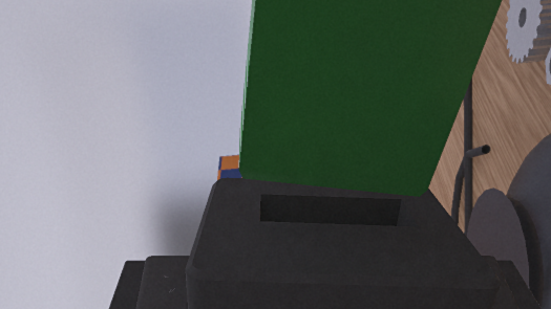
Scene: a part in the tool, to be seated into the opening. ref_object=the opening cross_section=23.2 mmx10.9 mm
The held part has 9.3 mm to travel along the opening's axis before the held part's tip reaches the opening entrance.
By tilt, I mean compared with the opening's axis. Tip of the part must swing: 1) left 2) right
2
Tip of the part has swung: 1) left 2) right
1
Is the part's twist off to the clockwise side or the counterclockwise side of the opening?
counterclockwise
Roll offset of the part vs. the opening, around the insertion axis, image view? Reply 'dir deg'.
ccw 3
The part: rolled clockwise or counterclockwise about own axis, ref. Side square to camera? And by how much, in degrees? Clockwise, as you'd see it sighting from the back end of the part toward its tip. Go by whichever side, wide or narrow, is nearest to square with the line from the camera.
counterclockwise, 13 degrees
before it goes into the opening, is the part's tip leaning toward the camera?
no
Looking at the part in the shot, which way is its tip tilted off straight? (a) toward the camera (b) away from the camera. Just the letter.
b
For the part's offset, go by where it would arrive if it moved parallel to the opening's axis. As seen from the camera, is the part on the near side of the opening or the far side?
near
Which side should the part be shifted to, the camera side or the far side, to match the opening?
The far side, 9 mm.
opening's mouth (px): [335, 209]
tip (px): [327, 168]
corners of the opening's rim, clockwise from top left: [261, 194], [401, 199], [418, 226], [259, 221]
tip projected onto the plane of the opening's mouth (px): [321, 233]
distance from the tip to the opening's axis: 9 mm
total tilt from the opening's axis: 11 degrees
